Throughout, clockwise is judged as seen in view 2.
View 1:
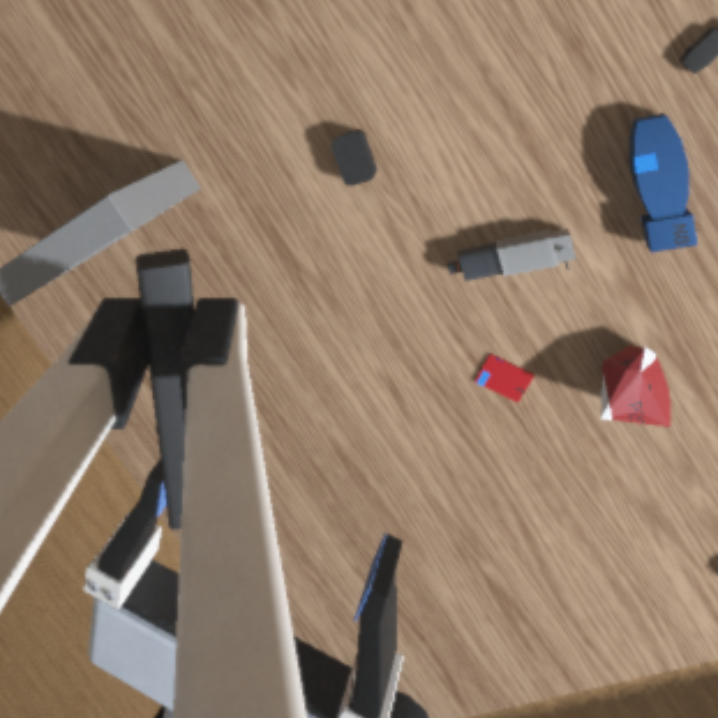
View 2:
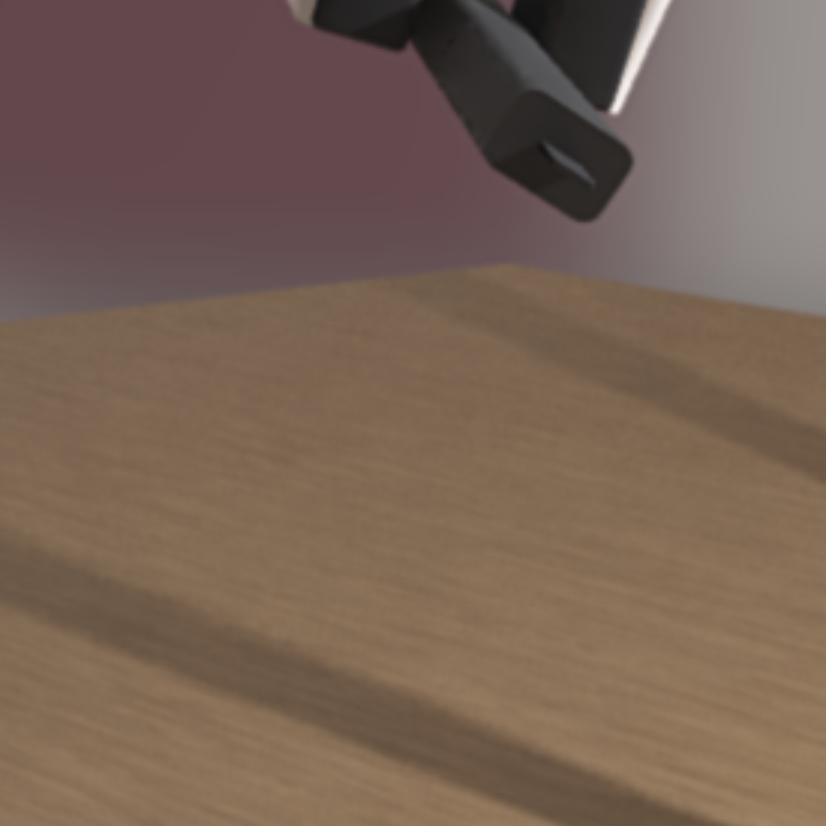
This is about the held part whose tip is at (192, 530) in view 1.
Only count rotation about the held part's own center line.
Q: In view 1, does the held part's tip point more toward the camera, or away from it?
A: away
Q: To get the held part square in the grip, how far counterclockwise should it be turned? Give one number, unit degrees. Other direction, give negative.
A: 17
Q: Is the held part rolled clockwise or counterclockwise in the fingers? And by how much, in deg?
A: clockwise, 17°
